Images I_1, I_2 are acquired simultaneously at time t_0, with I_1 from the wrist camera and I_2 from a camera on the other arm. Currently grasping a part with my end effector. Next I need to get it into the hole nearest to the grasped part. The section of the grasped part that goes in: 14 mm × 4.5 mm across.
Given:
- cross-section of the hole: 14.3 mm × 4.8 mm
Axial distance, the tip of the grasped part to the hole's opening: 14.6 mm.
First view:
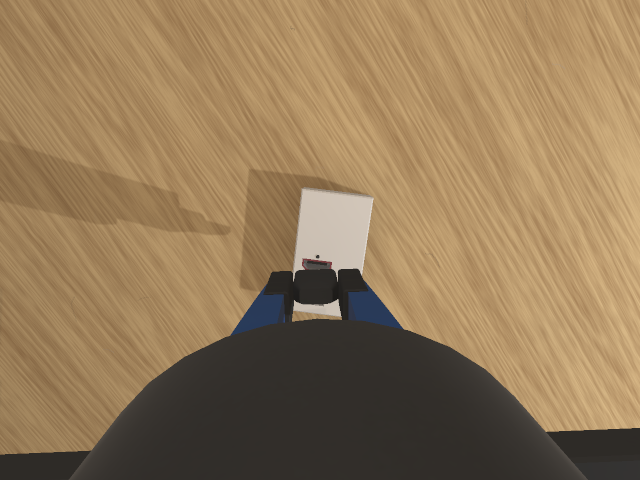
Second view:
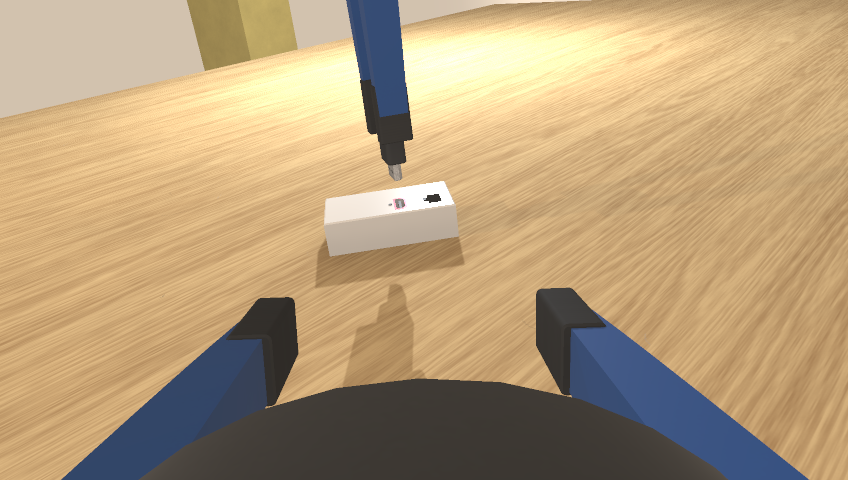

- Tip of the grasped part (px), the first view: (315, 273)
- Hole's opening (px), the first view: (316, 265)
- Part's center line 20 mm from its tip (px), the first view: (315, 286)
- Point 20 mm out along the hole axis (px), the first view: (314, 276)
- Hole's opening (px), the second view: (400, 203)
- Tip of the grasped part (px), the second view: (396, 177)
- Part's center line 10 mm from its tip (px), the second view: (393, 158)
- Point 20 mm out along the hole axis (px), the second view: (395, 167)
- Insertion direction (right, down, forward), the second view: [0.11, 0.90, 0.42]
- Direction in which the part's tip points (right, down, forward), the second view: [0.12, 0.92, 0.36]
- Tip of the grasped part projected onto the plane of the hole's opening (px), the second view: (399, 203)
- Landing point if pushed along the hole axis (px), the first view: (316, 265)

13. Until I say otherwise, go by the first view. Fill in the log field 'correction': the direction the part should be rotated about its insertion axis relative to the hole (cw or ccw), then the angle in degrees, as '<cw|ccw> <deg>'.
cw 9

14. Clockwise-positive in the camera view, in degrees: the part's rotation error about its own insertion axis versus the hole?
-9°

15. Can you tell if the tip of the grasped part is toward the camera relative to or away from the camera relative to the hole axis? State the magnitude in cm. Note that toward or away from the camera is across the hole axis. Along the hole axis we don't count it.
0.00 cm

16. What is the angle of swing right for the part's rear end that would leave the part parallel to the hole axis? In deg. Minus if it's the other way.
-4

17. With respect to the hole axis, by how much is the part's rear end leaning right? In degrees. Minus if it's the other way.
+4
